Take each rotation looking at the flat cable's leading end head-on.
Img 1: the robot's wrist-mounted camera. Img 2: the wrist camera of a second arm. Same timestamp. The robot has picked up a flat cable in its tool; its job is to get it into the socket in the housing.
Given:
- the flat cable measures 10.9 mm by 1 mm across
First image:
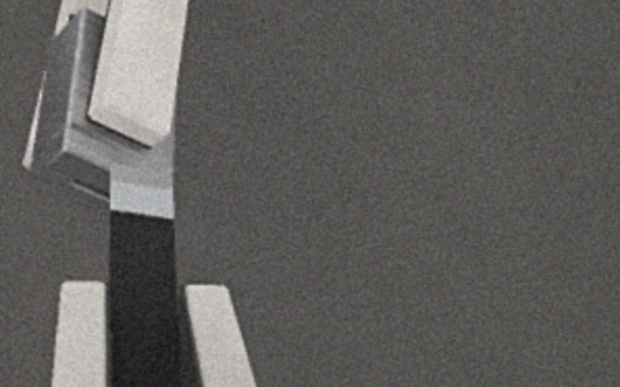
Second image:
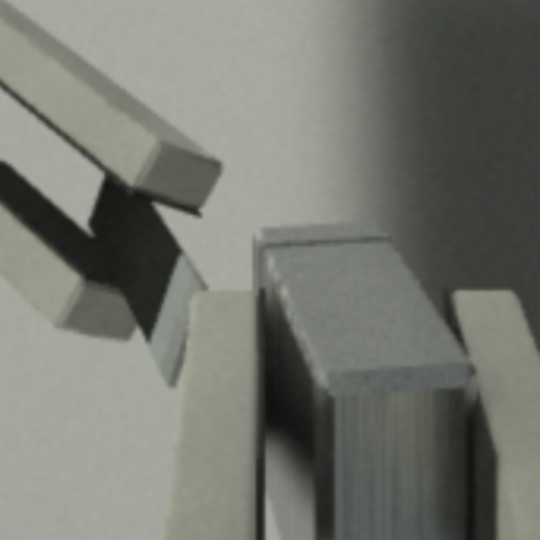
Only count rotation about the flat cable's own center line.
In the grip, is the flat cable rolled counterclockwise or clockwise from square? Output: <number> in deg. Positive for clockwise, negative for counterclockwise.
-10.9
